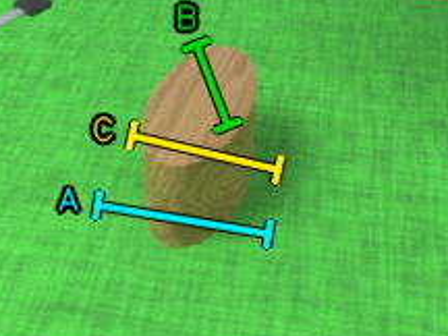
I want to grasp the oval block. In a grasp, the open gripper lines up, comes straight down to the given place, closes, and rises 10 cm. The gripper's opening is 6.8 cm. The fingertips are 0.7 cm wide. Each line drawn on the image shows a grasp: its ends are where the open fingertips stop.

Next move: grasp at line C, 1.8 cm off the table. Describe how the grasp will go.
It's held firmly, and lifts cleanly.
